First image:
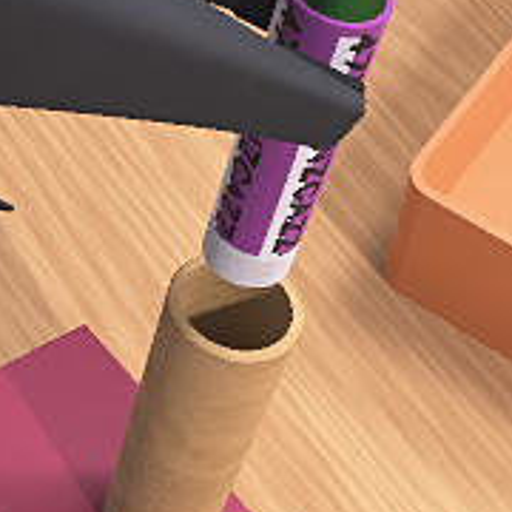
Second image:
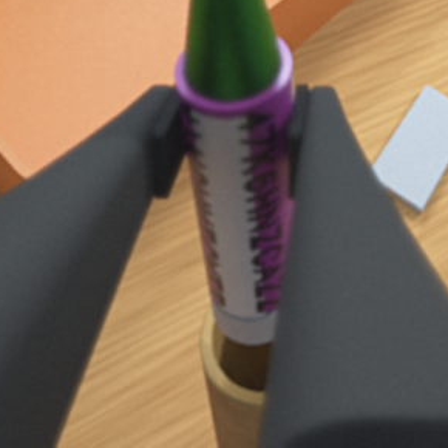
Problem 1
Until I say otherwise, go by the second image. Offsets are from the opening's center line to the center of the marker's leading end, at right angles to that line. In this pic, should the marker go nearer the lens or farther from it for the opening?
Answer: Farther
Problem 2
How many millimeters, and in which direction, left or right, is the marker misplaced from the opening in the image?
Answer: 1.5 mm, left
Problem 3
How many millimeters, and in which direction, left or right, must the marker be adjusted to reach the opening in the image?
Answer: 1.5 mm, right
